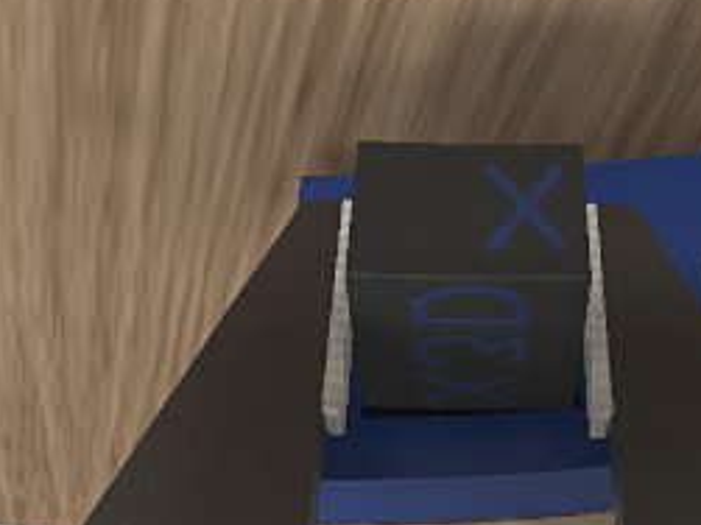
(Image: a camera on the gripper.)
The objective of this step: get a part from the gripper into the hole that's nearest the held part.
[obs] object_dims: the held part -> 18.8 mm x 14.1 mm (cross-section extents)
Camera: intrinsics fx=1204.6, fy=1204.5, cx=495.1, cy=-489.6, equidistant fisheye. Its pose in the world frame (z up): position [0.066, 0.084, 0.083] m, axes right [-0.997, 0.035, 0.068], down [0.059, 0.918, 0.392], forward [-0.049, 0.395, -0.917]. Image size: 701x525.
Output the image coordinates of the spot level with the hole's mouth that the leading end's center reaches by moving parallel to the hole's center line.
(469, 350)
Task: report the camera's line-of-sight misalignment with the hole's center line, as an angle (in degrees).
27.1°
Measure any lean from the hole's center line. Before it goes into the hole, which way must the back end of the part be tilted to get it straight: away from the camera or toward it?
The back end must be tilted 1.5° toward the camera.
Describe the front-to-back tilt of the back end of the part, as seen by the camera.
Leaning away from the camera
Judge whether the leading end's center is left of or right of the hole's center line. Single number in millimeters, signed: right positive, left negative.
0.2
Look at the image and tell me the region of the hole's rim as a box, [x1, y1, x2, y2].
[362, 276, 581, 418]
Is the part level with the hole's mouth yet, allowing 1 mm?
yes
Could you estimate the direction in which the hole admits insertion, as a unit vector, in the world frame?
[0.03, 1.00, 0.00]
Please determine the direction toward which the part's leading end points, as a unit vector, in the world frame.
[0.05, 1.00, 0.03]
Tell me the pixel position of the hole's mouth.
(467, 347)
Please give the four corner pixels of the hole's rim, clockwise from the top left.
(362, 286), (564, 276), (581, 407), (362, 418)
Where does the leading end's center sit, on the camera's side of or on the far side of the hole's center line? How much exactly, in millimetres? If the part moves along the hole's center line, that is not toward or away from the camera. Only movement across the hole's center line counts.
camera's side, 0.3 mm
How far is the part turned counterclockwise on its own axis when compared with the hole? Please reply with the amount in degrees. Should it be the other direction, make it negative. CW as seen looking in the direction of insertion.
-3.6
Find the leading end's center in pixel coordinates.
(469, 347)
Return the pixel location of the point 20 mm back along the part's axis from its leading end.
(469, 237)
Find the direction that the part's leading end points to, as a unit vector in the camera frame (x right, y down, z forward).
[-0.02, 0.93, 0.37]
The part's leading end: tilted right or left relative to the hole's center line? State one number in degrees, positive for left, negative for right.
1.3
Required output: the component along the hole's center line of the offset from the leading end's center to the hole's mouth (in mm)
0.5 mm
